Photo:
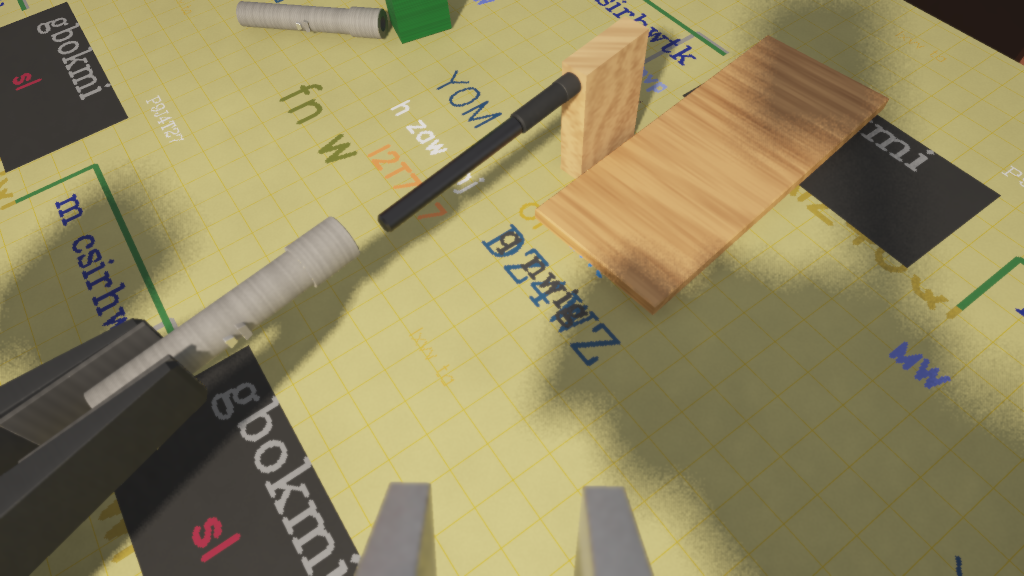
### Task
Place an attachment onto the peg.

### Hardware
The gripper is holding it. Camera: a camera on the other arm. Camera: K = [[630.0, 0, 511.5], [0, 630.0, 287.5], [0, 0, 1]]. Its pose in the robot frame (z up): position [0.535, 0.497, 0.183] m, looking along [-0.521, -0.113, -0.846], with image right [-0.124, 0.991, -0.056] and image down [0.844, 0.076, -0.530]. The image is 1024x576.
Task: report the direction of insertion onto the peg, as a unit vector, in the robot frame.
[-0.79, 0.62, 0.00]
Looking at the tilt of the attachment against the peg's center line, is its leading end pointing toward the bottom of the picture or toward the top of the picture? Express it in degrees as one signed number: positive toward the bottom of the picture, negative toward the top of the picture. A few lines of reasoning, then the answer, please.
Leading end at (345, 235)
30 mm back along its center line: (249, 304)
If it were straight, that would be at (250, 305)
The difference has a component of 1.4 px toward the top of the picture
At about 4.05 px/mm, that's 1.4 / 4.05 = 0.3 mm
Its rear end leans asin(0.3 / 30) = 1° that way, so its leading end points toward the bottom of the picture
Answer: 1
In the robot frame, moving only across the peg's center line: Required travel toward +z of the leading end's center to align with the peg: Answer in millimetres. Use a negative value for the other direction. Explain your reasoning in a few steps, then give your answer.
Move toward the bottom of the picture ≈ 3.8 mm, along [0.48, 0.61, -0.63]
Move away from the viewer ≈ 3.0 mm, along [-0.39, -0.49, -0.78]
z: 3.8 × -0.63 + 3.0 × -0.78 = -4.7 mm
Answer: -4.7
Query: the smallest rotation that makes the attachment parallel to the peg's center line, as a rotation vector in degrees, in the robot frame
[0, 1, 0]
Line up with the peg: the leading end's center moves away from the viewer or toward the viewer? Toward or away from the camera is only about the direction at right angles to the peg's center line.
away
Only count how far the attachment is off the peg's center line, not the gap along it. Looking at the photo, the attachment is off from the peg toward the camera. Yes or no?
Yes
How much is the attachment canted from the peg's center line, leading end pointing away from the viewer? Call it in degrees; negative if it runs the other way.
0
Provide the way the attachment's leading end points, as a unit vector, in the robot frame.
[-0.78, 0.62, -0.01]
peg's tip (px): (382, 225)
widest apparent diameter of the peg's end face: 17 px
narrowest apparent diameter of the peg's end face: 4 px
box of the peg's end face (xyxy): [377, 218, 388, 231]
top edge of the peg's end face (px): (377, 218)
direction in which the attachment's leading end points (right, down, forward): [0.71, -0.61, 0.35]
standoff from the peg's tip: 10.9 mm
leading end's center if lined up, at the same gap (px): (352, 248)
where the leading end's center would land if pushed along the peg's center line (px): (376, 212)
